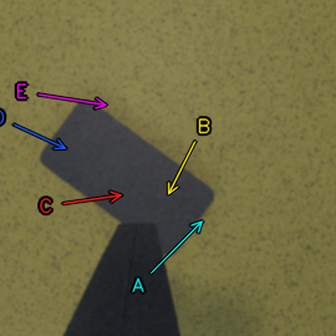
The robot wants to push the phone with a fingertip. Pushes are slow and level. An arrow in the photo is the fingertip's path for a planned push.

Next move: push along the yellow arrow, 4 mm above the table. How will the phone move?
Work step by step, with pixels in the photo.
The push goes from (195, 141) to (168, 193).
In the photo, it goes mostly down.
The center of mass is at (127, 176).
The push's line passes right of the center of mass.
Pushing down, right of the center of mass, turns it clockwise.
Answer: It slides, and turns clockwise by about 20° (seen from above).
